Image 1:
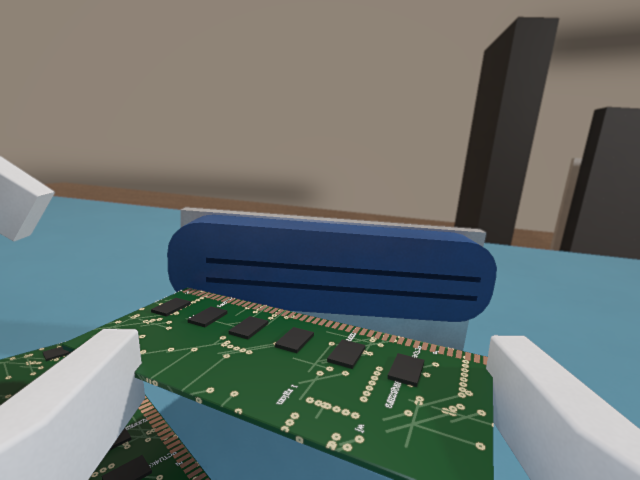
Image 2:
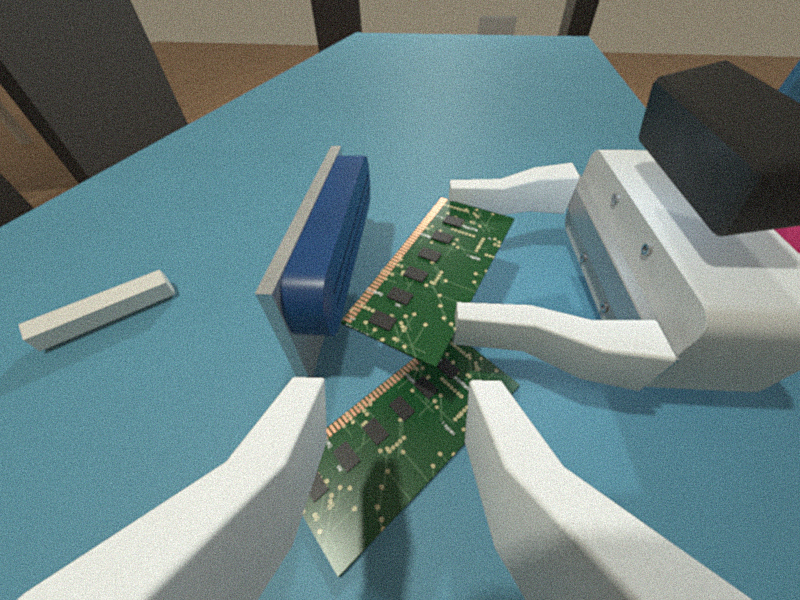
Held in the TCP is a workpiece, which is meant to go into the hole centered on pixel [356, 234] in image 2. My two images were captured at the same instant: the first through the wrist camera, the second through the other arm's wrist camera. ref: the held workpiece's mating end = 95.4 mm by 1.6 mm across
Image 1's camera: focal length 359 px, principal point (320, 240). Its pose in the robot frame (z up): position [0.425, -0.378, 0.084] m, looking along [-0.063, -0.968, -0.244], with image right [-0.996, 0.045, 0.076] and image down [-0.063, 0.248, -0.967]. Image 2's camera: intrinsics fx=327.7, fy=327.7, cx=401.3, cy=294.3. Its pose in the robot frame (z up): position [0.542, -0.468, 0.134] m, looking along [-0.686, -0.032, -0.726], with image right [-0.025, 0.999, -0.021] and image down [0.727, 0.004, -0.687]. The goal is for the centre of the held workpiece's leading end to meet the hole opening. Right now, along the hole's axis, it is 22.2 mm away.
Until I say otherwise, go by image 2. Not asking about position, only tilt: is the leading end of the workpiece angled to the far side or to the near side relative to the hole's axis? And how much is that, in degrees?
Far side, 19 deg
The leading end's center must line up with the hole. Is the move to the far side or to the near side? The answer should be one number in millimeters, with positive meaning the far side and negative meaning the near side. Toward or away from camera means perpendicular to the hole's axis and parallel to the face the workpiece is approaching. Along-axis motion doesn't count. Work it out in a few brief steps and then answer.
Image 2: leading end at (399, 249), hole at (356, 234)
Image 1: leading end at (312, 318), hole at (342, 289)
Let g be the gap along the axis, d the offset away from image 2's camera, and s the offset downward in image 2
s ≈ 6.9 mm
In image 2 it looks 20.2 mm out along the axis: 0.98 g + 0.2 d = 20.2
In image 1 it looks 6.9 mm out along the axis: 0.38 g + 0.73 d + 0.57 s = 6.9
Solving: g = 22.1 mm, d = -7.5 mm
Final answer: 7.5
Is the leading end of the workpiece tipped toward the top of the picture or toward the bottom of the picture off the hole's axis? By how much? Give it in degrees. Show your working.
Leading end at (399, 249)
30 mm back along its center line: (458, 270)
If it were straight, that would be at (463, 251)
The difference has a component of 18.4 px toward the bottom of the picture
At about 2.2 px/mm, that's 18.4 / 2.2 = 8.4 mm
Its back end leans asin(8.4 / 30) = 16° that way, so its leading end points toward the top of the picture
Final answer: Up, 16 deg
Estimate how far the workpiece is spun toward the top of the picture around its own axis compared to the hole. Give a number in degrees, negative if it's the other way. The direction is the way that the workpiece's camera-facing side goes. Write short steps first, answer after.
Across its leading end, its midline runs from (343, 318) to (439, 200)
Matched to the hole, that would run from (343, 314) to (438, 204)
So it's rolled about 3° toward the bottom of the picture
Final answer: -3
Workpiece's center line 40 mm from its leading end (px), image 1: (221, 402)
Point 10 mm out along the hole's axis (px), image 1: (344, 300)
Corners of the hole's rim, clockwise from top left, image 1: (212, 277), (471, 295), (470, 300), (211, 282)
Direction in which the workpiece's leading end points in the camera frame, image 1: [0.42, -0.22, 0.88]
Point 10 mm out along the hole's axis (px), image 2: (376, 234)
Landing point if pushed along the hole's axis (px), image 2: (353, 248)
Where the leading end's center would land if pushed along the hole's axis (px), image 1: (313, 289)
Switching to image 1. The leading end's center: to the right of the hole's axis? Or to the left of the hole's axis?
Left
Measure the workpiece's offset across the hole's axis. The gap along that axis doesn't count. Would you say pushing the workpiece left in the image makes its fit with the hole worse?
Yes
